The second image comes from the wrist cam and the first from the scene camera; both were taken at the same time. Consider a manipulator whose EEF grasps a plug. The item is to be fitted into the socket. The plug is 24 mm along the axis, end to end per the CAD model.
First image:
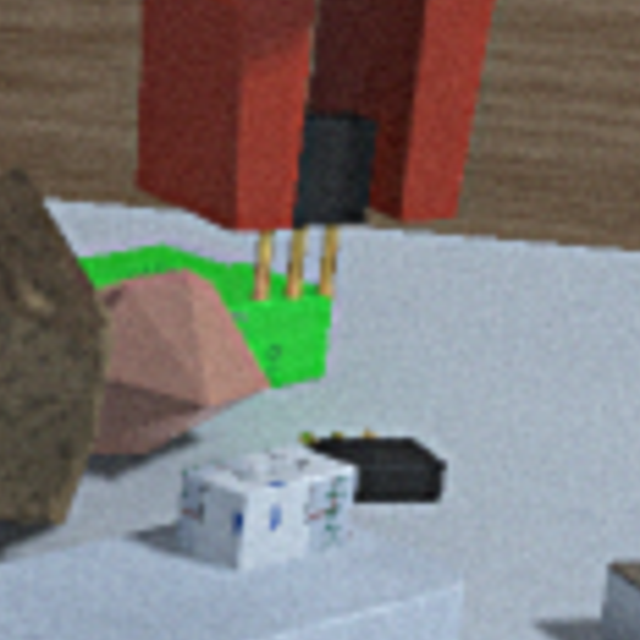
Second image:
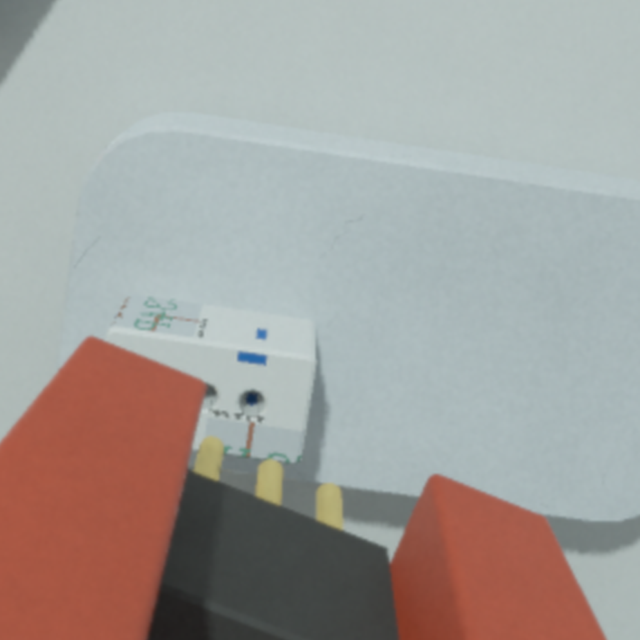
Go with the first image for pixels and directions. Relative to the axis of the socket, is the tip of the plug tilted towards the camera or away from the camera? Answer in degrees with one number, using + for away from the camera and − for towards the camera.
0
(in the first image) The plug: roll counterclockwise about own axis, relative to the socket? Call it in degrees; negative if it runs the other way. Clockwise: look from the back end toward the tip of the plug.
-14
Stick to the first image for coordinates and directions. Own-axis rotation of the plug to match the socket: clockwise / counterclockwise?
counterclockwise
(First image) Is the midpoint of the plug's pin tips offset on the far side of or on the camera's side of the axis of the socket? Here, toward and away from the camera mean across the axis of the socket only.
camera's side
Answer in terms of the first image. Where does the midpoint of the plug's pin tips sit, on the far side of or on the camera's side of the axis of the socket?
camera's side
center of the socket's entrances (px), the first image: [270, 468]
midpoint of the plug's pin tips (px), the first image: [292, 297]
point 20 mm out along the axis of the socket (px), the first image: [285, 324]
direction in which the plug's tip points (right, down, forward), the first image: [-0.08, 0.92, 0.38]
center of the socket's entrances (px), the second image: [204, 397]
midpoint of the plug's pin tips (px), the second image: [270, 471]
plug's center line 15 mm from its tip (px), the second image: [261, 585]
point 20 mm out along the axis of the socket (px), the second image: [181, 497]
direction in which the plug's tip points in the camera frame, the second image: [-0.01, -0.10, 0.99]
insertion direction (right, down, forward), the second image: [-0.01, -0.10, 0.99]
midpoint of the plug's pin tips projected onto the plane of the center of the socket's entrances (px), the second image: [279, 345]
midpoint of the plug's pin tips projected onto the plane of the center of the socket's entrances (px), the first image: [271, 490]
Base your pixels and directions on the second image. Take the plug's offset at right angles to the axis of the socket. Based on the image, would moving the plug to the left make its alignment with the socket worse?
No
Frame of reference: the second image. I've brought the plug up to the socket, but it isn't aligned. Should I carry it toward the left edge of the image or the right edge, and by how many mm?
The left edge, 7 mm
